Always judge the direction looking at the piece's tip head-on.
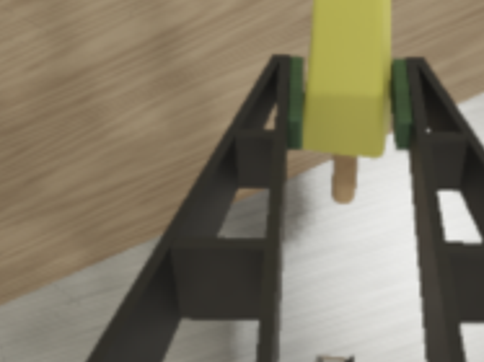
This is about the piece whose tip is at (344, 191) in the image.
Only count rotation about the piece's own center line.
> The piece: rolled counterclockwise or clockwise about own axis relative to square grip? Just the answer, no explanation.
counterclockwise
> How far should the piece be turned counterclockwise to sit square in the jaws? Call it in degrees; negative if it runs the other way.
-10
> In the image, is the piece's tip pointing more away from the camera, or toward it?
away
